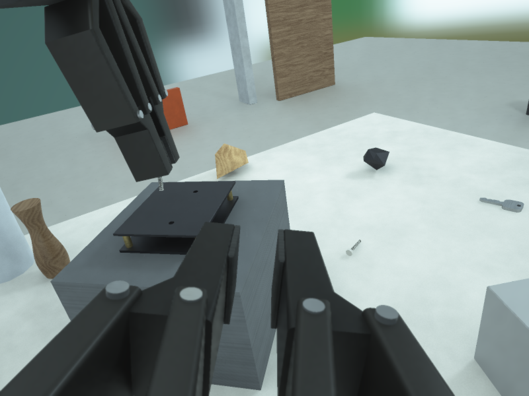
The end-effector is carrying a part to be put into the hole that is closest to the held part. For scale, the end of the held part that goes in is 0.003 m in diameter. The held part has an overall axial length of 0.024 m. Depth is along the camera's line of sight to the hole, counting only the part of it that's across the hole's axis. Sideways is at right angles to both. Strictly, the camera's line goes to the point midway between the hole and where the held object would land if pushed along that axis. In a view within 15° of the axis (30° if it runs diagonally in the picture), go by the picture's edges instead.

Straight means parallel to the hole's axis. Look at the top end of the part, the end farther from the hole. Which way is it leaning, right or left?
Right

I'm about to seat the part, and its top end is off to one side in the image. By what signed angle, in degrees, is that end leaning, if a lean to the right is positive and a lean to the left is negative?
7°

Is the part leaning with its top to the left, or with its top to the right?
Top to the right
